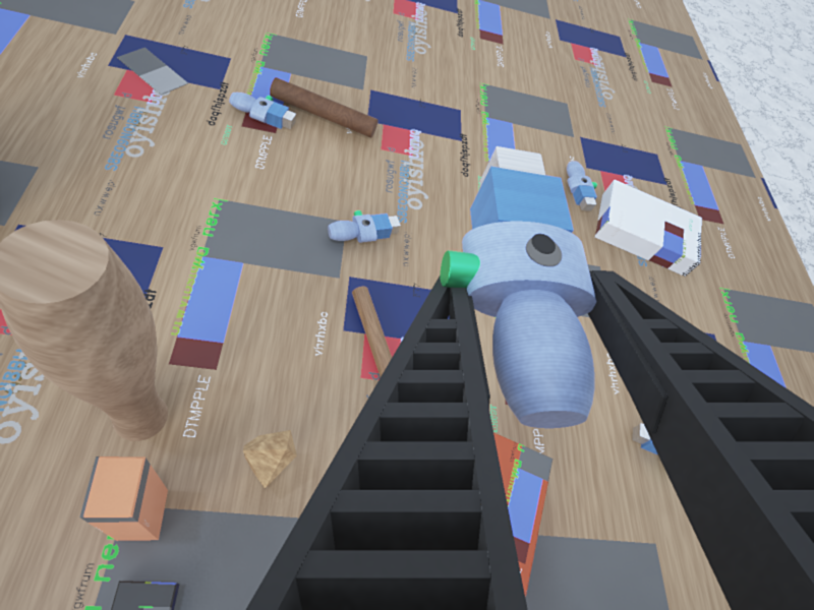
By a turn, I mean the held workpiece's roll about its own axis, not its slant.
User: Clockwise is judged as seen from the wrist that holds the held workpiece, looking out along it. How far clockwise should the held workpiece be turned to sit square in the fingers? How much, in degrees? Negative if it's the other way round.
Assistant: -14
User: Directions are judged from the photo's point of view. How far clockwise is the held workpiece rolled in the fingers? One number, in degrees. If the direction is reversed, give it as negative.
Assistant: 14
